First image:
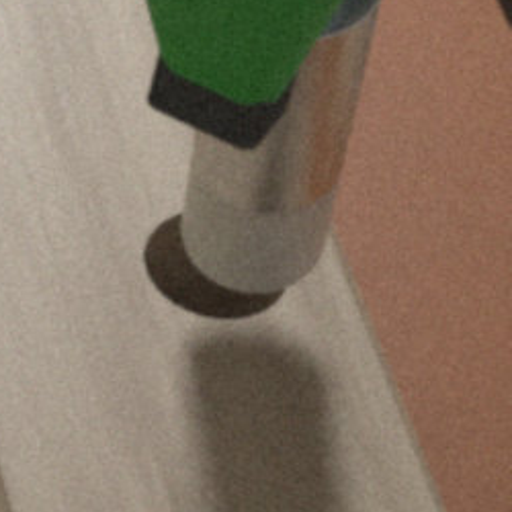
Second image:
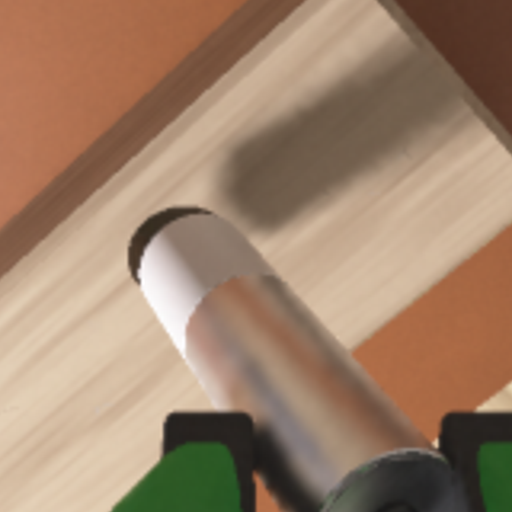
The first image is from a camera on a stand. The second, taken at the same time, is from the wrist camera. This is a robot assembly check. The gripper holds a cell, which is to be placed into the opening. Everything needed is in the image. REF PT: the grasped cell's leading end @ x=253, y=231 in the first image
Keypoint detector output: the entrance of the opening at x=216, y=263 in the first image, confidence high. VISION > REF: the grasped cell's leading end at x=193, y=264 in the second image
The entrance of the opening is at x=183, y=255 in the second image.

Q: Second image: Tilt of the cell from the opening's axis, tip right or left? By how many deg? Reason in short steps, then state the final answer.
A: Tip at x=193, y=264
30 mm back along its center line: x=291, y=393
If it were straight, that would be at x=215, y=411
The difference has a component of 77.5 px right
At about 10.03 px/mm, that's 77.5 / 10.03 = 7.7 mm
Its rear end leans asin(7.7 / 30) = 15° that way, so its tip points left
Final answer: Left, 15°

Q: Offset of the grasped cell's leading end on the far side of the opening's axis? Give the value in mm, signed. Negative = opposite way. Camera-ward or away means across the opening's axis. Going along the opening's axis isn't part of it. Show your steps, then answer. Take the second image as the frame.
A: The second image: tip at x=193, y=264, opening at x=183, y=255
The first image: tip at x=253, y=231, opening at x=216, y=263
Let g be the gap along the axis, d the offset away from the second image's camera, and s the offset to the right in the second image
s ≈ 1.2 mm
In the second image it looks 1.3 mm out along the axis: 0.48 g + 0.88 d - 0.01 s = 1.3
In the first image it looks 4.1 mm out along the axis: 0.67 g + 0.13 d - 0.73 s = 4.1
Solving: g = 8.0 mm, d = -2.9 mm
Final answer: -2.9

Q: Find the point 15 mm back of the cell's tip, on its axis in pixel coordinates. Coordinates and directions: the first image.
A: x=266, y=159

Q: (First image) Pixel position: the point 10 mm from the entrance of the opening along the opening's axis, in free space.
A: x=233, y=199

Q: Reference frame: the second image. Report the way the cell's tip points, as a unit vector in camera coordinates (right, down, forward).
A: [-0.36, -0.37, 0.86]

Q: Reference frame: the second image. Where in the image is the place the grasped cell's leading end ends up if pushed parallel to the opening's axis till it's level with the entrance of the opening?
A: x=189, y=235

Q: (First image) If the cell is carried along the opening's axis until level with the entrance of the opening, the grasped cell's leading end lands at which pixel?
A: x=239, y=282

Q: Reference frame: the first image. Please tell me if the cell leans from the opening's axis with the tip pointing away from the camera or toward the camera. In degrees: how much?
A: Away, 15°

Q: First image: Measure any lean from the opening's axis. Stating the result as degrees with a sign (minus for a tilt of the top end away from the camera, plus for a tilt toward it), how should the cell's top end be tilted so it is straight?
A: -15°

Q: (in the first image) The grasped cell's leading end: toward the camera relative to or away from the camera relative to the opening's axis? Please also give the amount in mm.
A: Toward, 1.7 mm

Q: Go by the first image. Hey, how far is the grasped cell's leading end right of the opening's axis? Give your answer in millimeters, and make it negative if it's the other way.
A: 2.7

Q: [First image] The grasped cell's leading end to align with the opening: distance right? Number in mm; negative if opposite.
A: -2.7
